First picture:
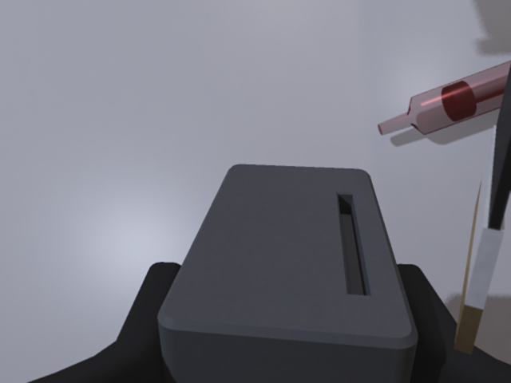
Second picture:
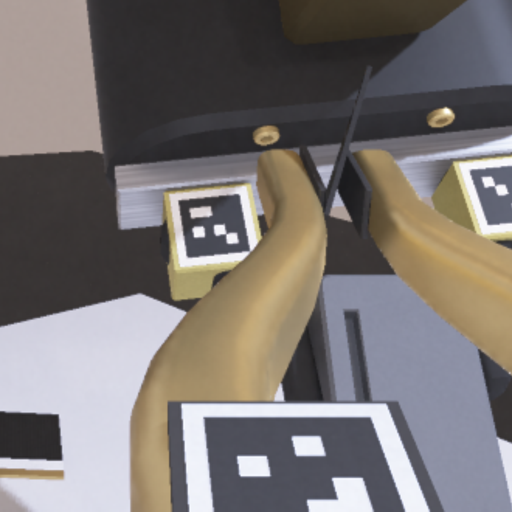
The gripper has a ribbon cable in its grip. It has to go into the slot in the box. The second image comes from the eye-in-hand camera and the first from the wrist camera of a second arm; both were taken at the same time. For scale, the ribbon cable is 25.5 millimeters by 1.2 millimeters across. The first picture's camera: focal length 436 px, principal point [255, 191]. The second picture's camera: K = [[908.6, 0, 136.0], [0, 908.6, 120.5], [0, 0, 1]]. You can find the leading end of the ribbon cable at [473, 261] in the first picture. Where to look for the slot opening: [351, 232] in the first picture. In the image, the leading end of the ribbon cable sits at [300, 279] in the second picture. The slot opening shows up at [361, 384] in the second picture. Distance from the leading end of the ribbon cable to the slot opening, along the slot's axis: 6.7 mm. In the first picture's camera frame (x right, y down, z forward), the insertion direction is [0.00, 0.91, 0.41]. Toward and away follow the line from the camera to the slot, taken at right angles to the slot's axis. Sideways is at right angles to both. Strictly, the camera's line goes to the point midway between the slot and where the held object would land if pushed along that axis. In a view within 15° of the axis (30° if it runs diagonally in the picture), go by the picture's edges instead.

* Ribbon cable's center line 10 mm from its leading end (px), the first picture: [497, 163]
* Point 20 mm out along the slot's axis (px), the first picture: [366, 85]
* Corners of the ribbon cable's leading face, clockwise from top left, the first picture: [475, 206], [485, 208], [471, 354], [453, 348]
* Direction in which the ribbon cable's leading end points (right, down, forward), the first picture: [0.00, 0.91, 0.42]
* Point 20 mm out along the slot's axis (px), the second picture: [387, 340]
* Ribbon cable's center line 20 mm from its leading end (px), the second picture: [319, 223]
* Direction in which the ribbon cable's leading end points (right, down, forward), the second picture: [0.00, 0.57, 0.82]
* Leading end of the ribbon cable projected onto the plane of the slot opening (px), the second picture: [294, 295]
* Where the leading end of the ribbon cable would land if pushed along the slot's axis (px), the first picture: [460, 317]

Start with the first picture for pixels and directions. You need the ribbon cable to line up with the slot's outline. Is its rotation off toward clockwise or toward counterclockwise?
It's off toward clockwise.

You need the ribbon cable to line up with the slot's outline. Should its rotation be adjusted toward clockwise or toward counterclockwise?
It should be adjusted toward counterclockwise.

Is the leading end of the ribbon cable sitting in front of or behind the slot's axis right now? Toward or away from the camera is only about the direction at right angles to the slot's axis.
In front

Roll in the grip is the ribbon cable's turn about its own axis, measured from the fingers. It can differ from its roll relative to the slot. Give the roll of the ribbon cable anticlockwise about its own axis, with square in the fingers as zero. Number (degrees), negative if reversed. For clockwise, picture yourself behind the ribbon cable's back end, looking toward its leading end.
-21

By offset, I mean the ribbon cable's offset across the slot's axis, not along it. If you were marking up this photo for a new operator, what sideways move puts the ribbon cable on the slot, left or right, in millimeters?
Left, 13.3 mm

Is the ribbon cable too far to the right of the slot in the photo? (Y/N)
Y
